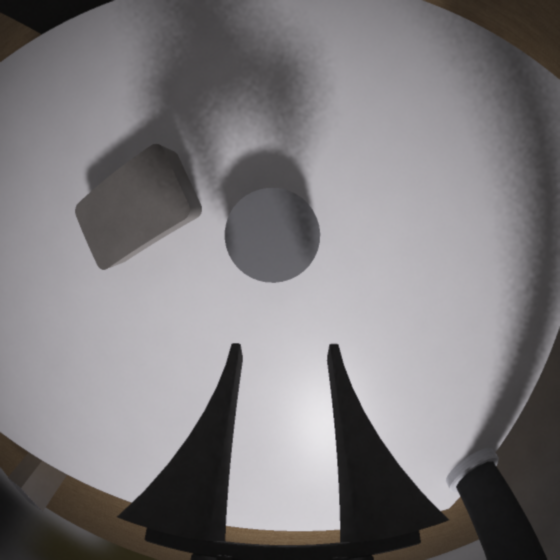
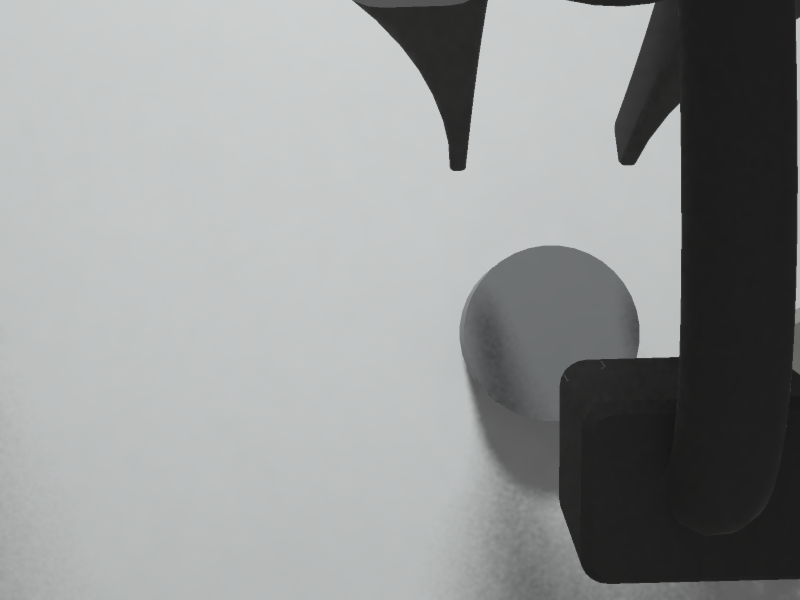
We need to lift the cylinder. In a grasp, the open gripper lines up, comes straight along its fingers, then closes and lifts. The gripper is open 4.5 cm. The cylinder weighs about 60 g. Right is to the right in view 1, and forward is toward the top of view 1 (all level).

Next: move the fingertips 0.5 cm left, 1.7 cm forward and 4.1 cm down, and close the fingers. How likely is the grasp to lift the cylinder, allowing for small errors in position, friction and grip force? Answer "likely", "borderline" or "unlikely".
unlikely

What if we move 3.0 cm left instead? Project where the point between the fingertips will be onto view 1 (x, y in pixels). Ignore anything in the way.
(227, 350)

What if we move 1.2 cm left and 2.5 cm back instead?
(263, 388)

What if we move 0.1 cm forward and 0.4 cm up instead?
(284, 354)

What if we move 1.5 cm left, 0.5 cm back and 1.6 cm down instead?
(258, 344)

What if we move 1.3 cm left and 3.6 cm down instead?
(265, 323)

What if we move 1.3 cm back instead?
(284, 372)

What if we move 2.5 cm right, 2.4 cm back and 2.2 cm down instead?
(324, 366)
